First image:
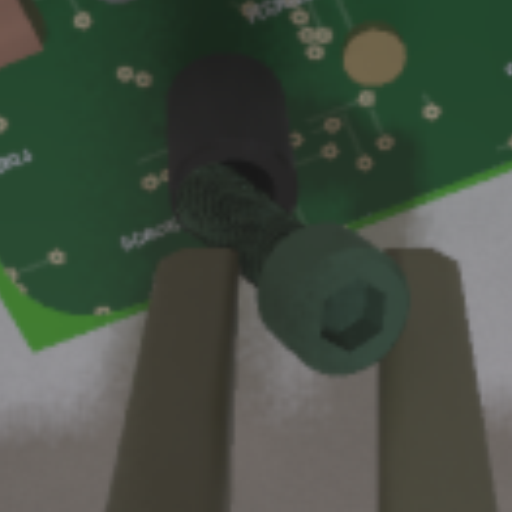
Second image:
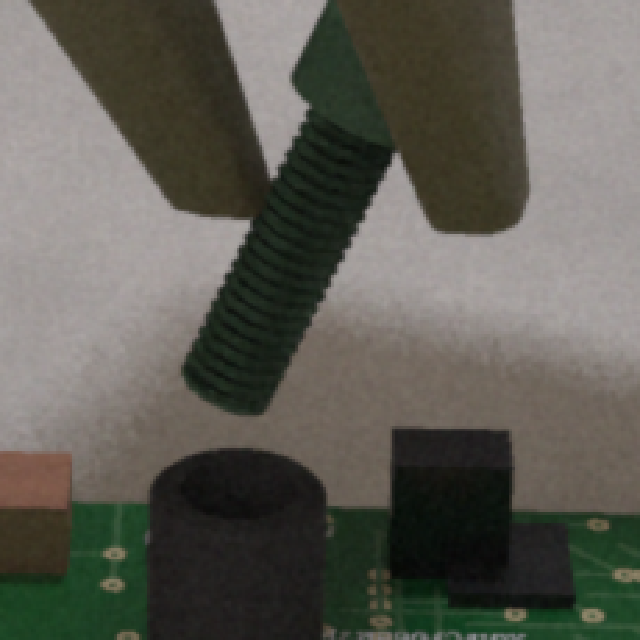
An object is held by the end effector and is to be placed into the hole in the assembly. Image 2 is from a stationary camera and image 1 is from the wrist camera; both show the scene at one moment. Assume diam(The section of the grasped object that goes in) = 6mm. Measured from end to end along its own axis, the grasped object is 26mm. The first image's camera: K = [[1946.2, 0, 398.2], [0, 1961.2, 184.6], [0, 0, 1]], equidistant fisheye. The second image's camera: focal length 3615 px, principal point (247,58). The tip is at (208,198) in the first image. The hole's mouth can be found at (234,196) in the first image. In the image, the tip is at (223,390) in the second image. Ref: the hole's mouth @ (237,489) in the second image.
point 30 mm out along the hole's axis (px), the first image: (258,427)
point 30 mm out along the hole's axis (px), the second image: (246,27)
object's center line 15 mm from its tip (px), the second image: (328,179)
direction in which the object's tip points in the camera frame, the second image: [-0.41, 0.85, 0.33]
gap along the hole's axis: 4.8 mm
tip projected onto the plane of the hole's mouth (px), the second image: (221,459)
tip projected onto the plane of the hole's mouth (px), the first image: (206,166)

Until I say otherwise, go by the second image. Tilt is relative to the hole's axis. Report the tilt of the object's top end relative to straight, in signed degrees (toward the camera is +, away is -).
-3.0°

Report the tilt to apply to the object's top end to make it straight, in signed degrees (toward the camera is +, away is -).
+3.0°

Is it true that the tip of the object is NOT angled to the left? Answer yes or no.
no

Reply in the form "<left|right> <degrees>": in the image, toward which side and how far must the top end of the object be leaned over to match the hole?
left 23.2

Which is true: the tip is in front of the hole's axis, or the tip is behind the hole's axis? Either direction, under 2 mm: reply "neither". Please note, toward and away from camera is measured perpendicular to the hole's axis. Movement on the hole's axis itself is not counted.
behind

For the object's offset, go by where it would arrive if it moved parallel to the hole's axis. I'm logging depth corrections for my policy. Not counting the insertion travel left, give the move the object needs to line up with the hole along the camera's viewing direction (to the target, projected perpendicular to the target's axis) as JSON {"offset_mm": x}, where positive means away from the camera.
{"offset_mm": -3.5}

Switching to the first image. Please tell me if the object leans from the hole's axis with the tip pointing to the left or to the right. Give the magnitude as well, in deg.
left, 21.0 degrees

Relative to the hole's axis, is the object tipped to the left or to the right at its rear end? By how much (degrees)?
right, 21.0 degrees
